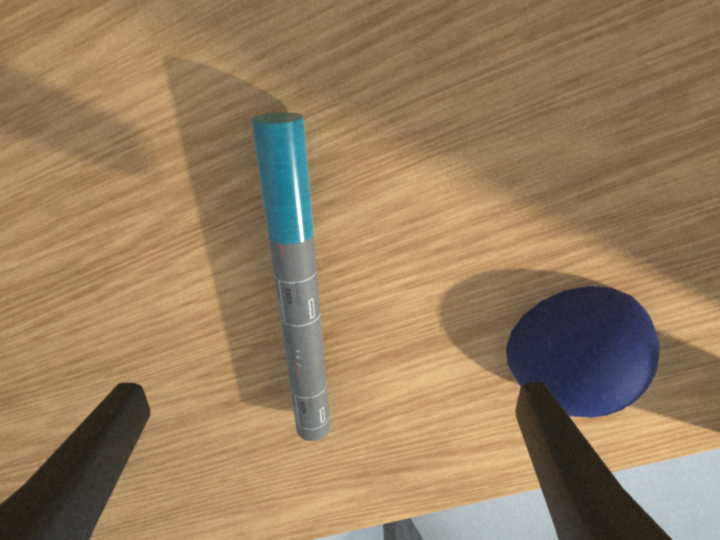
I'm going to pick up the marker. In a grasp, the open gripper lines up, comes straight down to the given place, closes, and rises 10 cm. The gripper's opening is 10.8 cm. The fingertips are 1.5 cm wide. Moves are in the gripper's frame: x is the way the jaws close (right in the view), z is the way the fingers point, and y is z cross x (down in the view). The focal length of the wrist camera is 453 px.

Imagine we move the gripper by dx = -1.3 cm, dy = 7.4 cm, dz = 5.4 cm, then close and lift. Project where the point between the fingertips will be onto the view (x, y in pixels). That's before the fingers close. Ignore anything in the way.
(317, 425)

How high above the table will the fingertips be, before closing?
0.5 cm

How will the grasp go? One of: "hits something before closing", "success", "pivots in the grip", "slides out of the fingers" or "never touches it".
success
